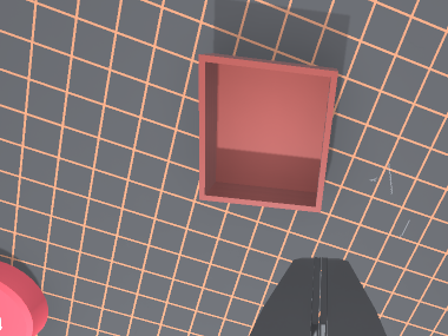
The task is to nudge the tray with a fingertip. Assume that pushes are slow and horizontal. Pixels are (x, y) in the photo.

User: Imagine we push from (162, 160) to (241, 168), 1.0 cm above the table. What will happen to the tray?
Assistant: It slides, and turns counterclockwise by about 25° (seen from above).
